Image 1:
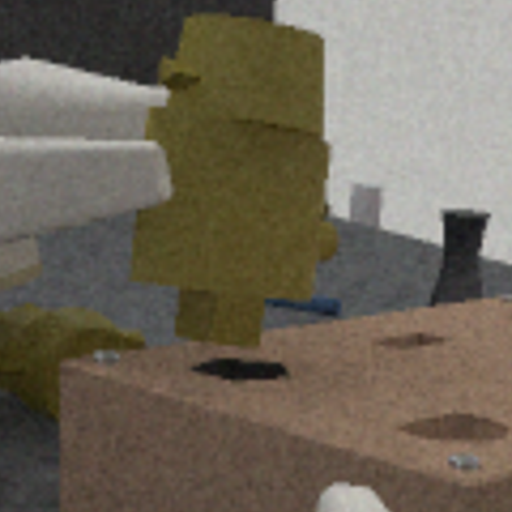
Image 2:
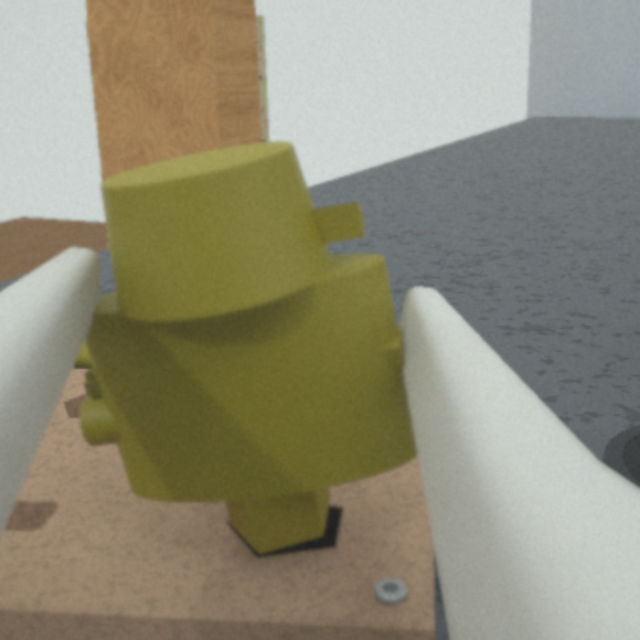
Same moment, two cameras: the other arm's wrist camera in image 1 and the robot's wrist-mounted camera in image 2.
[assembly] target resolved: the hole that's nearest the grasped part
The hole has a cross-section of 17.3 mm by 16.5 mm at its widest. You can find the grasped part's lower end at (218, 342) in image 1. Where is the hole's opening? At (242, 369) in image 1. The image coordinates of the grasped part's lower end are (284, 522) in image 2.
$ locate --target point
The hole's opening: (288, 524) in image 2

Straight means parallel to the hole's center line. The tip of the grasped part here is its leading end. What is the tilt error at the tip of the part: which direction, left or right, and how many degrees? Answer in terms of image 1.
Left, 4°

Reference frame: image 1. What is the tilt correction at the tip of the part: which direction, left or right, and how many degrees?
Right, 4°

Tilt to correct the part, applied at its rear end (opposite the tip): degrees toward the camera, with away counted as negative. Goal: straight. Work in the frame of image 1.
9°

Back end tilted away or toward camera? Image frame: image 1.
away

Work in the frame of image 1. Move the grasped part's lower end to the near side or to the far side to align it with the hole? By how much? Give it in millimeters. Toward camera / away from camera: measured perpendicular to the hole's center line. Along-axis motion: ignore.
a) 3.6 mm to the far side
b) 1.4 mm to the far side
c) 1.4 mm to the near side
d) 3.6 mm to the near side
d

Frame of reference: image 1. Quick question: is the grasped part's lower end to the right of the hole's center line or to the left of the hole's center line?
Left

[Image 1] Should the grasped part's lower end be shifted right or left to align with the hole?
Right
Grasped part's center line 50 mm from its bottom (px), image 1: (254, 36)
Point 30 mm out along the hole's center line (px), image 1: (250, 187)
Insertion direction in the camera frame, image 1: [-0.06, 0.94, 0.33]
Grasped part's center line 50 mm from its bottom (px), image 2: (199, 171)
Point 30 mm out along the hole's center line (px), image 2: (280, 331)
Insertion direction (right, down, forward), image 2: [0.02, 0.96, 0.29]
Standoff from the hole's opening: 3.6 mm
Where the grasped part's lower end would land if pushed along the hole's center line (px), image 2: (285, 544)
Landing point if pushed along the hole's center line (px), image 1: (217, 363)

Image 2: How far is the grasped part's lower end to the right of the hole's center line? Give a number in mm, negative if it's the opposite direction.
-0.5

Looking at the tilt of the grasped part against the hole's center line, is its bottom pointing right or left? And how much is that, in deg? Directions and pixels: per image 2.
Right, 10°
